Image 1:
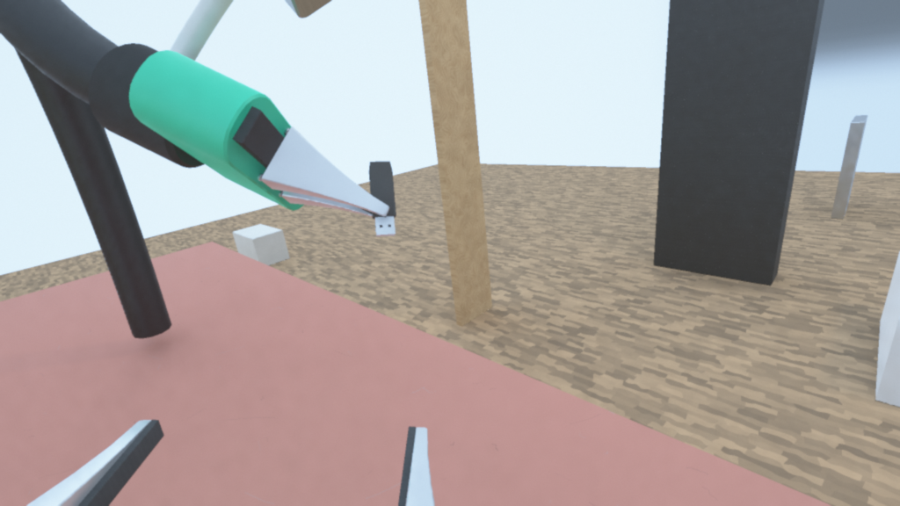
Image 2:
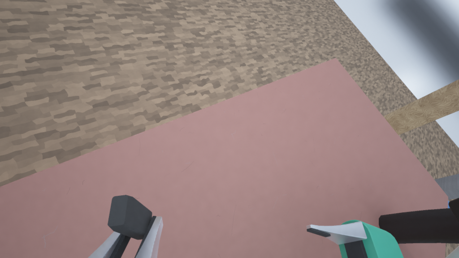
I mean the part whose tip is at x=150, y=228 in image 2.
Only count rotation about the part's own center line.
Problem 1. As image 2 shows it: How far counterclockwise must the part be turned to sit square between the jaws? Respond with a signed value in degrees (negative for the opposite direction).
-8.5
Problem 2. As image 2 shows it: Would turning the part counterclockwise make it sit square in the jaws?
no
